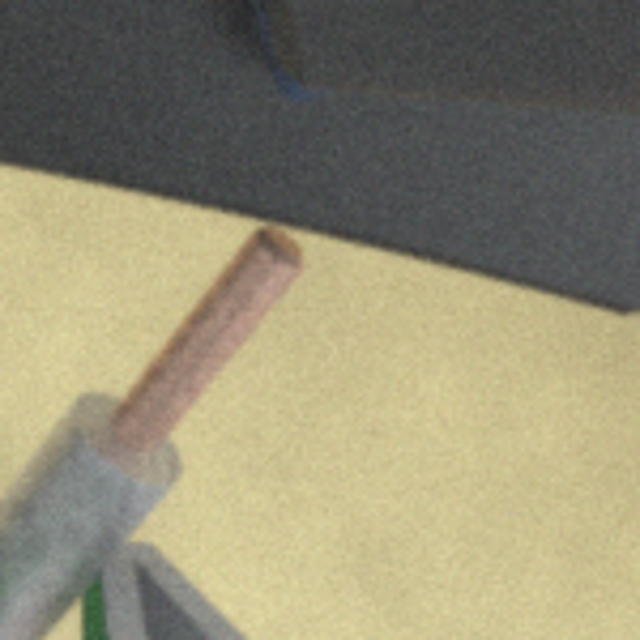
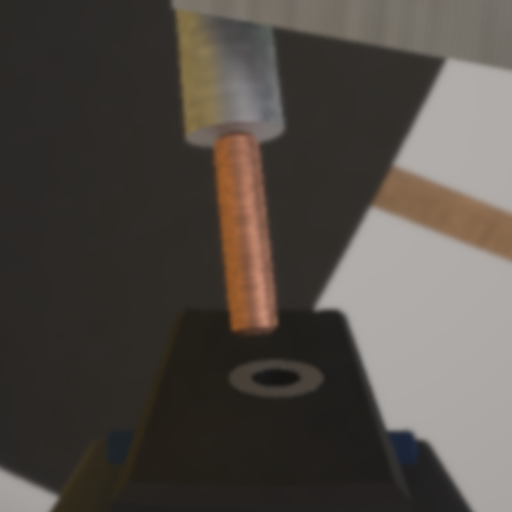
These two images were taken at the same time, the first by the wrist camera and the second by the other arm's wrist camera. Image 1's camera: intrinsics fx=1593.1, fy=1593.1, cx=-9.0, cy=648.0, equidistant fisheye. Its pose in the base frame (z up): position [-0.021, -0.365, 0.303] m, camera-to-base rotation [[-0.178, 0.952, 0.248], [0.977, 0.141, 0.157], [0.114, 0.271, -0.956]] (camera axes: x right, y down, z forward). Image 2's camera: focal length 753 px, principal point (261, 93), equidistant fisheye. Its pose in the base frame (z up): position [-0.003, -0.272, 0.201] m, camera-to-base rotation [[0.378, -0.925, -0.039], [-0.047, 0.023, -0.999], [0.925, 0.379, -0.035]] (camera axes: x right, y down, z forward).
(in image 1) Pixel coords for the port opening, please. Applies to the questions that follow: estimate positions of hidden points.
(309, 191)
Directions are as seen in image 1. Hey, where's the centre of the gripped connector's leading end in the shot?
(285, 241)
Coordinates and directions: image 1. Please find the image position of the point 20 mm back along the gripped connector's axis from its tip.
(112, 457)
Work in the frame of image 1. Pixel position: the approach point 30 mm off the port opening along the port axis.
(178, 587)
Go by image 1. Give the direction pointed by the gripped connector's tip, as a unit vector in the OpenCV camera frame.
[0.50, -0.62, -0.60]
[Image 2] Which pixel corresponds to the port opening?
(276, 377)
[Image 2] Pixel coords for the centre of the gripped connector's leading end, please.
(255, 334)
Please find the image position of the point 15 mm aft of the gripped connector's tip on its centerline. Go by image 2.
(238, 166)
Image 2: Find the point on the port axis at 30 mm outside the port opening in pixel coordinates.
(276, 34)
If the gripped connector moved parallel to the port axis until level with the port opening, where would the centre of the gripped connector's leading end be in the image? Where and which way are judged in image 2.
(255, 377)
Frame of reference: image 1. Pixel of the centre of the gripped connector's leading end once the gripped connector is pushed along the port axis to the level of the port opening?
(304, 181)
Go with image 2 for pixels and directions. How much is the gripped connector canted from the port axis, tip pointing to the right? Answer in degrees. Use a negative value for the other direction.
+6.1
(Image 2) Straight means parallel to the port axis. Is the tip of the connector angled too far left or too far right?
Too far right
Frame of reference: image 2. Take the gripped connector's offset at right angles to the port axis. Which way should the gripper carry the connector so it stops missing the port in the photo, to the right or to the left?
It should carry it to the right.
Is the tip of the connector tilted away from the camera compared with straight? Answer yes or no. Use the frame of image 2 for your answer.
no
